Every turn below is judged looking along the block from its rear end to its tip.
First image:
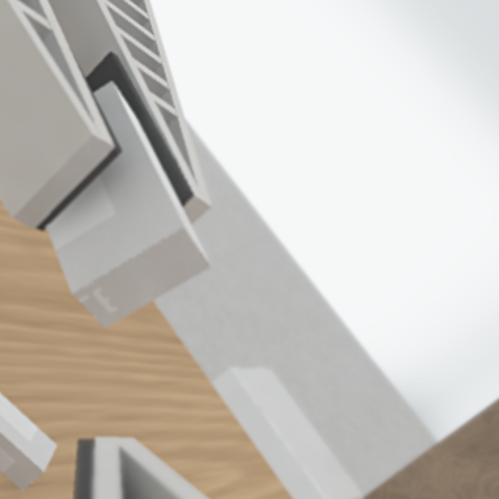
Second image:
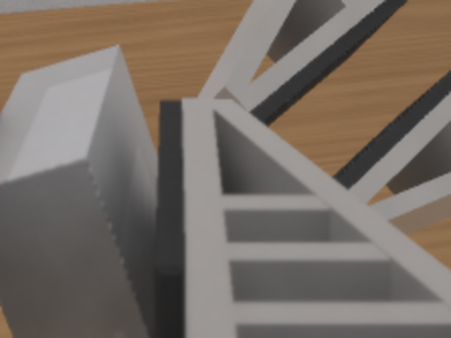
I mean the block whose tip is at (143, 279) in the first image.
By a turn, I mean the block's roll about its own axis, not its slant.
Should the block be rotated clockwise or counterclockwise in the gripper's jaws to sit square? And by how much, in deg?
clockwise, 18°
